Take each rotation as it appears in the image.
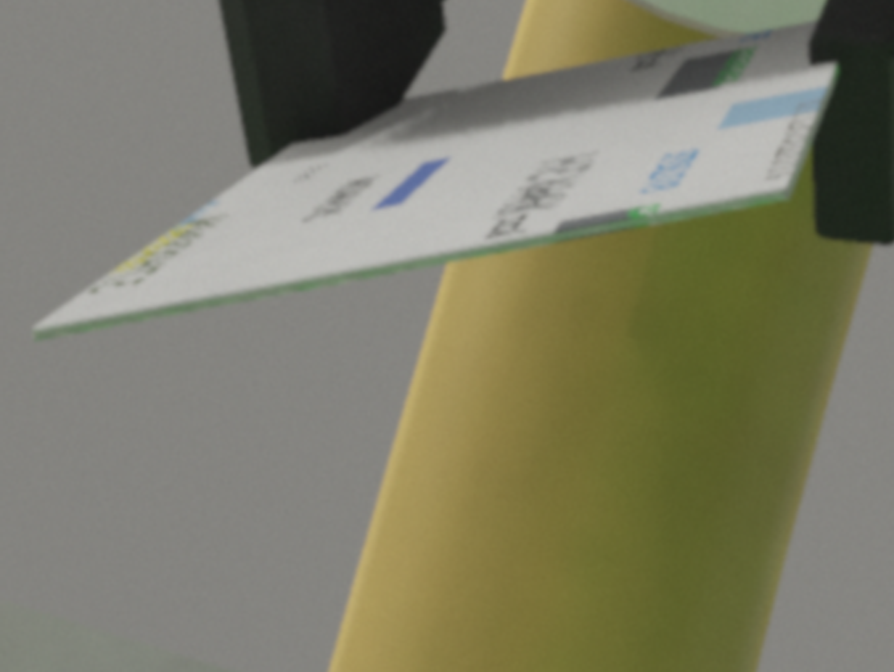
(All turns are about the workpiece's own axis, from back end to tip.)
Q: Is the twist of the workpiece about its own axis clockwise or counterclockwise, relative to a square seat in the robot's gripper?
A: Counterclockwise
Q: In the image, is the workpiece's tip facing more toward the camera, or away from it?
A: Toward
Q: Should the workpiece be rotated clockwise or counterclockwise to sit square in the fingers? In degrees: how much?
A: Clockwise, 15°
